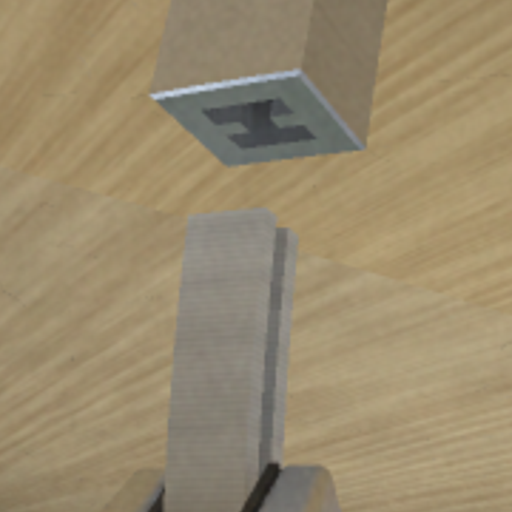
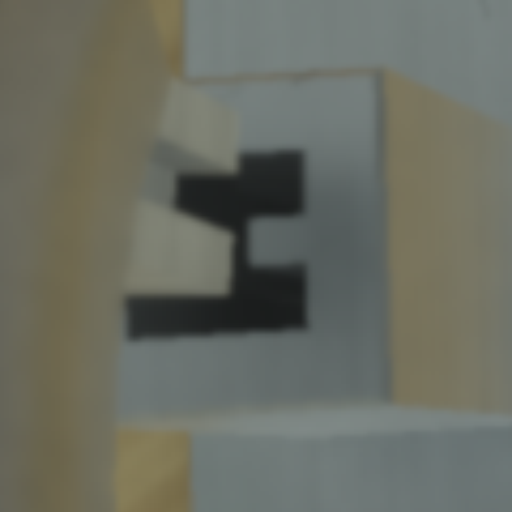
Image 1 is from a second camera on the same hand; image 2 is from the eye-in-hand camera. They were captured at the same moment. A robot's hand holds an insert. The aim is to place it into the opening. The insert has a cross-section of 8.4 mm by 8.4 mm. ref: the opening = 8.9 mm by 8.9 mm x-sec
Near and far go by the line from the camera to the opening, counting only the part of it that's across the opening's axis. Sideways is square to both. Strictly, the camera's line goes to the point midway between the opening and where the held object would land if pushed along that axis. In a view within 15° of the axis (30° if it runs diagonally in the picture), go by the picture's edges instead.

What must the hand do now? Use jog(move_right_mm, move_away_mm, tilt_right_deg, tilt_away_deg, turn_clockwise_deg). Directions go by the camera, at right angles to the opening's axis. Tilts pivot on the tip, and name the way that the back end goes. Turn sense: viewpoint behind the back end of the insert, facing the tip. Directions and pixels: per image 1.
jog(-0.1, -1.1, -2, -3, -3)
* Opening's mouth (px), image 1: (259, 124)
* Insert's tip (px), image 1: (244, 225)
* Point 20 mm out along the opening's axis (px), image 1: (232, 313)
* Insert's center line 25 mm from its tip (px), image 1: (224, 481)
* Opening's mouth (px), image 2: (215, 244)
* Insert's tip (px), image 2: (141, 203)
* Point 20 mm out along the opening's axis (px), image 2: (42, 205)
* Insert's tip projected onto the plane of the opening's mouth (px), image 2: (225, 223)
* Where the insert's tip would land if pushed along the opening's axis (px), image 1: (259, 129)
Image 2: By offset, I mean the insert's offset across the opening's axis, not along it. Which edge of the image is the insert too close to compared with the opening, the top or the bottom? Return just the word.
top
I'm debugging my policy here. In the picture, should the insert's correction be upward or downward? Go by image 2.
Downward
